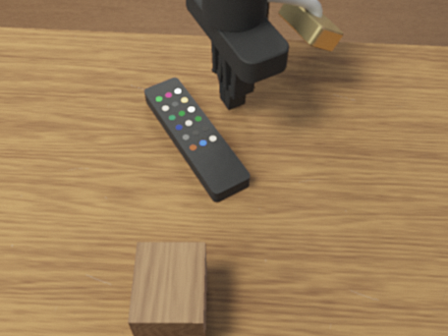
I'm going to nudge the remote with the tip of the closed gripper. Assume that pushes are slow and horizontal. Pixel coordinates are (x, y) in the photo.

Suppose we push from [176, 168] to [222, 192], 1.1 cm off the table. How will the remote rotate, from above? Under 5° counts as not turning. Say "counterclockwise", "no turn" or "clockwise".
counterclockwise
